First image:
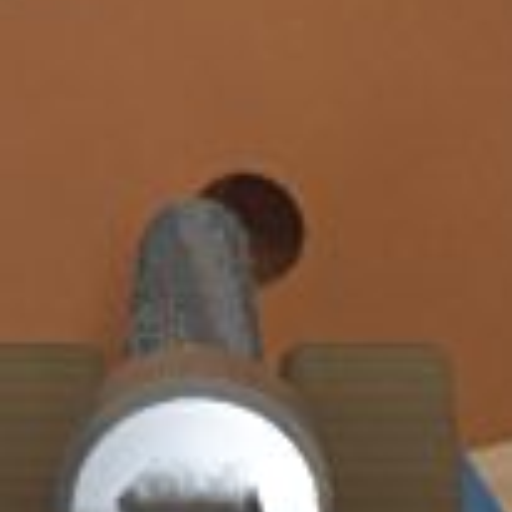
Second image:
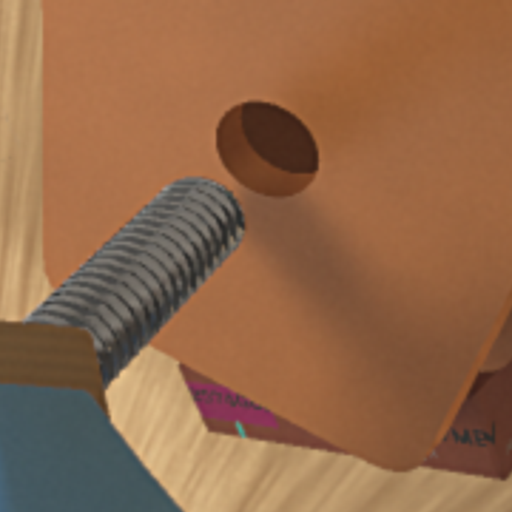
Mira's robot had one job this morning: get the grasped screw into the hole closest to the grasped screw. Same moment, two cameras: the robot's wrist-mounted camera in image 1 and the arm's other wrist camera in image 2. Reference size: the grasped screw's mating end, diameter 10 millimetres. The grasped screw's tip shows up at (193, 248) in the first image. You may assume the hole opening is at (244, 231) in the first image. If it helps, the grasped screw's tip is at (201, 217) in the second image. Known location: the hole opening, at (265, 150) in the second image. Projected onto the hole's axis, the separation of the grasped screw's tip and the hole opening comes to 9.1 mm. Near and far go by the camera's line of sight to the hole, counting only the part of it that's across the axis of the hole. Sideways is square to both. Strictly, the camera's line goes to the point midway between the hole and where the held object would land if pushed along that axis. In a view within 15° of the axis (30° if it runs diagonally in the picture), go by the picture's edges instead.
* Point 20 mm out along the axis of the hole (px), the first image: (205, 273)
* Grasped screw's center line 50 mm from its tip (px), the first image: (193, 458)
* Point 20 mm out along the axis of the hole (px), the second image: (146, 258)
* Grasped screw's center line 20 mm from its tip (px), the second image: (103, 315)
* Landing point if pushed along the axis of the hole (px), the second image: (252, 170)
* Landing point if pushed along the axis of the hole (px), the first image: (212, 230)

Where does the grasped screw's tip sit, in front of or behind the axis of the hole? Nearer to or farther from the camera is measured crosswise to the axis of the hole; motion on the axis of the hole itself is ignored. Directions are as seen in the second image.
Behind

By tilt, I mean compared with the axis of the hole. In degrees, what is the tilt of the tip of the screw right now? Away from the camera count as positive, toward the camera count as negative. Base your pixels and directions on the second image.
+11.5°

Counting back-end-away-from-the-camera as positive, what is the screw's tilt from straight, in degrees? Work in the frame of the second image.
-11.5 degrees

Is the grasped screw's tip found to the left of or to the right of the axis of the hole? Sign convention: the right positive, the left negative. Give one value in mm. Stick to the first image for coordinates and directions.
-3.1

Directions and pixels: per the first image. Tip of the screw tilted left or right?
Left
